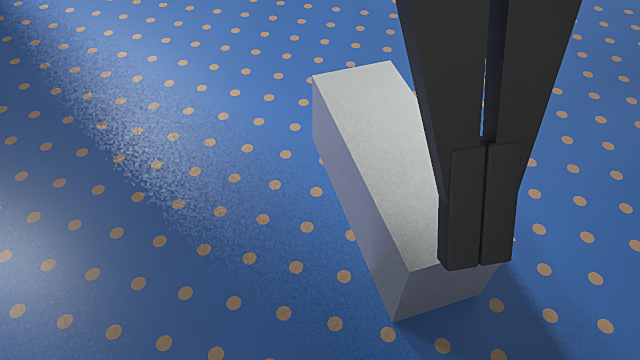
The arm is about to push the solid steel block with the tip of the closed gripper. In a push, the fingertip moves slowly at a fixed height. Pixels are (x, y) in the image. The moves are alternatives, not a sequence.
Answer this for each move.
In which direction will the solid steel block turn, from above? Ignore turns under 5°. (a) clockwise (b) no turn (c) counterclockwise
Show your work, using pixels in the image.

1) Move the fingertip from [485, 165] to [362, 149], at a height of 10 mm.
Center of mass: [391, 178]
Looking along the push, its line passes 24 mm right of the center of mass.
Pushing on the right turns it counterclockwise.
Answer: c

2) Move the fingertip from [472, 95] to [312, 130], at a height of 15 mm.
Center of mass: [391, 178]
Looking along the push, its line passes 42 mm right of the center of mass.
Pushing on the right turns it counterclockwise.
Answer: c

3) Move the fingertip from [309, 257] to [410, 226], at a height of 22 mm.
Center of mass: [391, 178]
Looking along the push, its line passes 25 mm right of the center of mass.
Pushing on the right turns it counterclockwise.
Answer: c

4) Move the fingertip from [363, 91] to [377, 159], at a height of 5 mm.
Center of mass: [391, 178]
Looking along the push, its line passes 1 mm right of the center of mass.
That leaves almost no lever to turn it.
Answer: b

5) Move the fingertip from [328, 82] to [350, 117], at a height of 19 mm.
Center of mass: [391, 178]
The line of the push goes through the center of mass.
That leaves almost no lever to turn it.
Answer: b
